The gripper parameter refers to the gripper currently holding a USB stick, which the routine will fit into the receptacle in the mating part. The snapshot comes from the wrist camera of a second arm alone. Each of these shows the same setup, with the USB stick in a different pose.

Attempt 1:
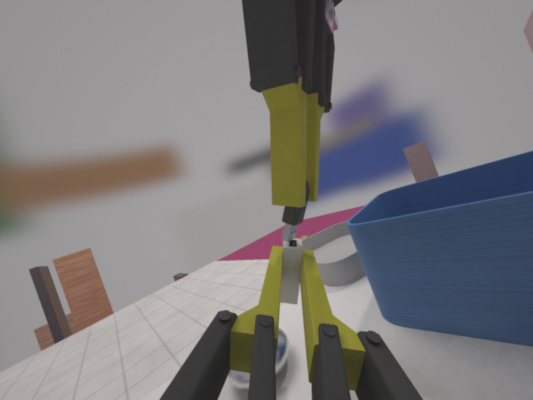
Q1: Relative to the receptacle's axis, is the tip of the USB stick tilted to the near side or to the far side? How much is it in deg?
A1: Far side, 1°
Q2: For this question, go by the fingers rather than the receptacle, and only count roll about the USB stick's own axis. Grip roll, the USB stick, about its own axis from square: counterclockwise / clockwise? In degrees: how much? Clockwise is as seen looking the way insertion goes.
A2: 0°
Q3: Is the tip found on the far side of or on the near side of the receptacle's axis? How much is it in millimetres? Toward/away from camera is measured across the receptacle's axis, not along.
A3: Near side, 1.6 mm
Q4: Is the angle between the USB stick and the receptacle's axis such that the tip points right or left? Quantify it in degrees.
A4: Left, 7°

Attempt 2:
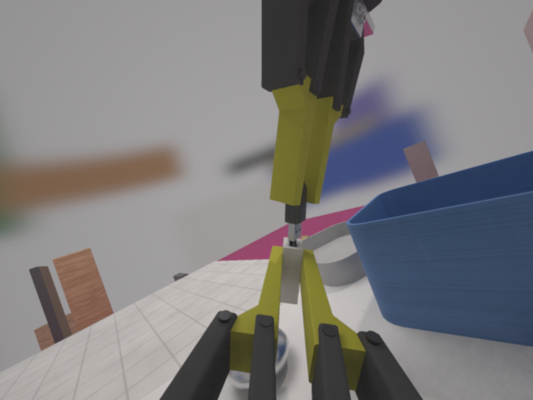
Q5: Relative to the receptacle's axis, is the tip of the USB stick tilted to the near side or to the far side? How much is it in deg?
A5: Far side, 1°
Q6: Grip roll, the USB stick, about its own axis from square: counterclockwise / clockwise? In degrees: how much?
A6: Counterclockwise, 11°
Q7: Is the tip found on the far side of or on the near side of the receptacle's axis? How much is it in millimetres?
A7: Far side, 1.5 mm
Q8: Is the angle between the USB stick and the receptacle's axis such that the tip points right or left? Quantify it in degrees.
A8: Right, 3°

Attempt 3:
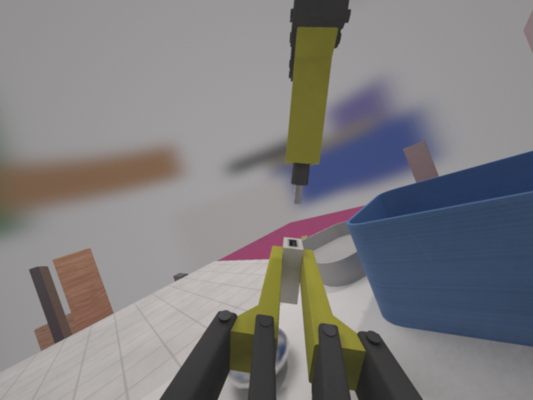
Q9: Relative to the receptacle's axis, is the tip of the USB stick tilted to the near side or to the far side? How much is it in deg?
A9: 0°
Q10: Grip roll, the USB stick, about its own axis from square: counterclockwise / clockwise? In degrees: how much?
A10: 0°
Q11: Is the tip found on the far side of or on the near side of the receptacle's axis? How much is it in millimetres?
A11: 0.0 mm
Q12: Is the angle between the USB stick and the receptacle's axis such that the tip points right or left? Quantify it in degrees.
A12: 0°

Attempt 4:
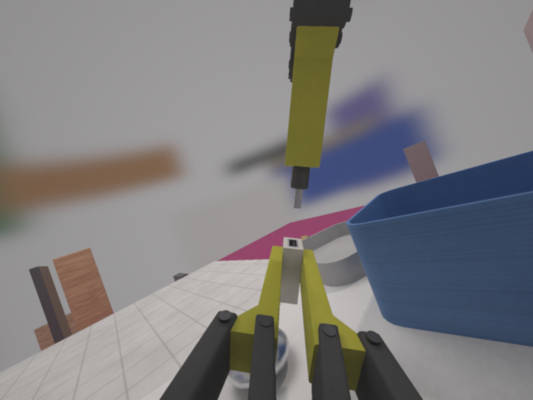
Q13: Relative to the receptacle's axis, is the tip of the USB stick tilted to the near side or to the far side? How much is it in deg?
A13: 0°
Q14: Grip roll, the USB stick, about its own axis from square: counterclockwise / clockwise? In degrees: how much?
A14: 0°
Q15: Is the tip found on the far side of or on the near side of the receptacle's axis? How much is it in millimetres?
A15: Near side, 3.5 mm
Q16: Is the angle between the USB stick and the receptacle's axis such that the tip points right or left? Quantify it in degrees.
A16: 0°

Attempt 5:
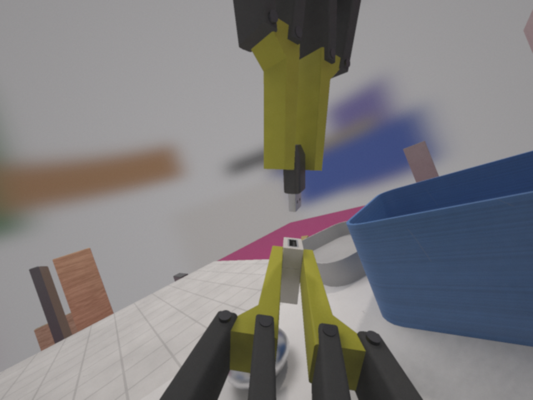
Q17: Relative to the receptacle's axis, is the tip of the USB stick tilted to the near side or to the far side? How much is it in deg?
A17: Far side, 10°
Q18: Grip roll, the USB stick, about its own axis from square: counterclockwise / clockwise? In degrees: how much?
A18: Counterclockwise, 27°
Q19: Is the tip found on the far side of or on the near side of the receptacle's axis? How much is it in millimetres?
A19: Near side, 1.9 mm
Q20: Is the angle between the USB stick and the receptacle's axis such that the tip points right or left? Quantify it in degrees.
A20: Right, 6°

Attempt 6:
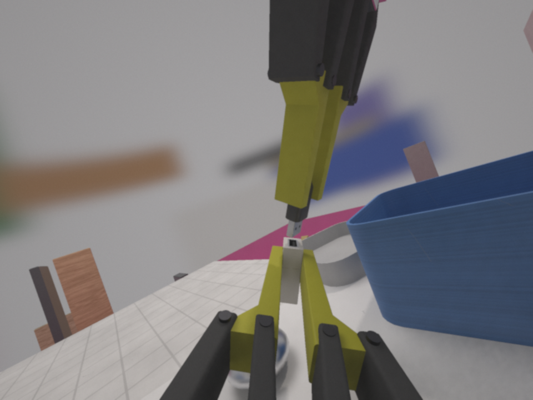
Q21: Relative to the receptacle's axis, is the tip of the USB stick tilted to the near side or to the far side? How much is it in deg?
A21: Far side, 9°
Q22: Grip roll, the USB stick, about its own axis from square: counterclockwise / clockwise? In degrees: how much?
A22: 0°
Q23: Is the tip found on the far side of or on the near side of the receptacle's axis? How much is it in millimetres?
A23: Far side, 3.0 mm
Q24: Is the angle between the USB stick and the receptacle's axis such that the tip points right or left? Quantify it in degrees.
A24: Left, 4°

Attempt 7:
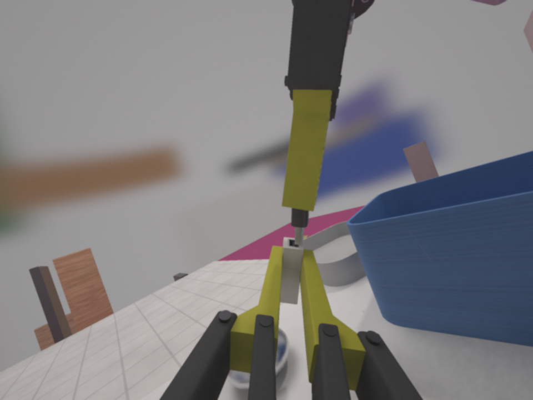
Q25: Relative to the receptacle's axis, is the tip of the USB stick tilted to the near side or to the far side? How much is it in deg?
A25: 0°
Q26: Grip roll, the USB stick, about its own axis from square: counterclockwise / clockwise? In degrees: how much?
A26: 0°
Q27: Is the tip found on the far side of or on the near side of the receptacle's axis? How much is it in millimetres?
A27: Far side, 0.8 mm
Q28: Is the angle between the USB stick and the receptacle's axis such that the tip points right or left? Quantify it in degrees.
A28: Right, 3°

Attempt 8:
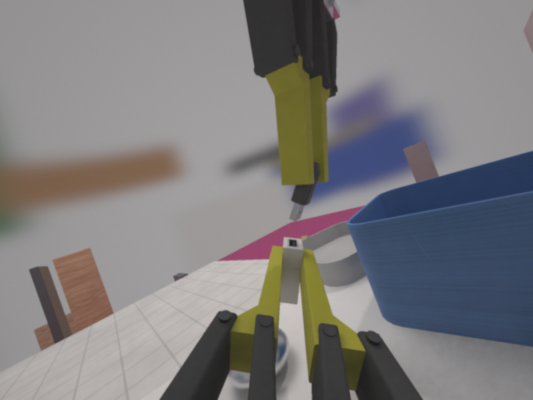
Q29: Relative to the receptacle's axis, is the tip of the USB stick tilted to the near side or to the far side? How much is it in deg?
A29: Far side, 2°
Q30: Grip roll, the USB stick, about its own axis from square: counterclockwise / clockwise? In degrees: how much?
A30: Counterclockwise, 9°
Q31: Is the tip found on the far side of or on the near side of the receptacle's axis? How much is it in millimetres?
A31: Far side, 4.1 mm
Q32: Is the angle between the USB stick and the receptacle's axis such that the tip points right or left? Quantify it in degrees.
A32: Left, 12°
